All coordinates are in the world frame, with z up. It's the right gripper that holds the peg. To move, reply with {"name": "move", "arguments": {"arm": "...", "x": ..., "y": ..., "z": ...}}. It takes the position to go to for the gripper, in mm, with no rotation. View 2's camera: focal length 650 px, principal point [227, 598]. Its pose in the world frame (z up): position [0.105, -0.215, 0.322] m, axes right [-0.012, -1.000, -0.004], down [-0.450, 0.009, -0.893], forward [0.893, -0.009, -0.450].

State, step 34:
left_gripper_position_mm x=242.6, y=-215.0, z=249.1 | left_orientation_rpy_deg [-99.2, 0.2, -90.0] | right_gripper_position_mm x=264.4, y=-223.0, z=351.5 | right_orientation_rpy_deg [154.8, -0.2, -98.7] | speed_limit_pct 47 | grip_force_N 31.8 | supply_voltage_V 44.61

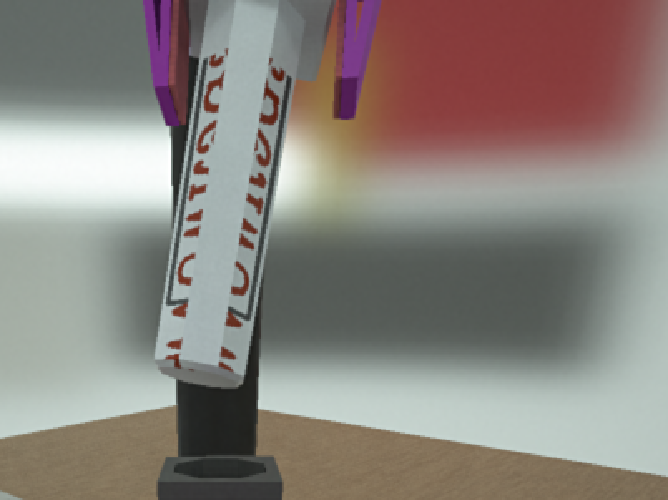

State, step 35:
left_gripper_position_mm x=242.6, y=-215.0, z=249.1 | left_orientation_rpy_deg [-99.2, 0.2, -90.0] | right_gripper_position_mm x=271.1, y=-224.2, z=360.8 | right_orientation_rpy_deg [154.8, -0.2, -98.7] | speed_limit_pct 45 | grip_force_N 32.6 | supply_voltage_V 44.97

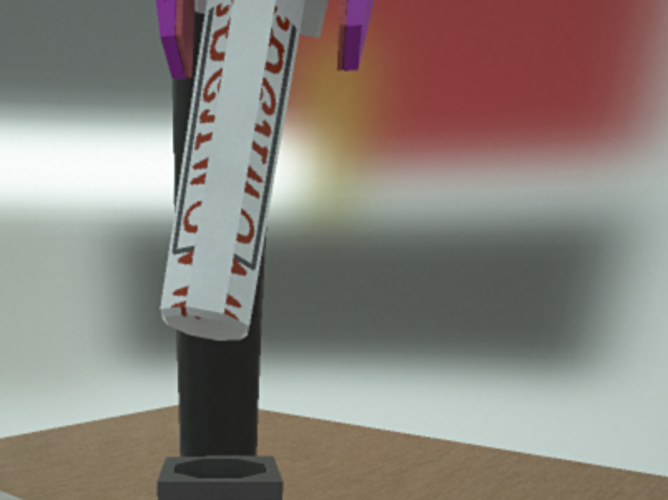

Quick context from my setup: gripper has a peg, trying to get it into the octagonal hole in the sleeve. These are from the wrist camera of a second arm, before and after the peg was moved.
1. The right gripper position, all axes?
x=271.1, y=-224.2, z=360.8

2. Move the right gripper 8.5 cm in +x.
{"name": "move", "arguments": {"arm": "right", "x": 356.1, "y": -224.2, "z": 360.8}}
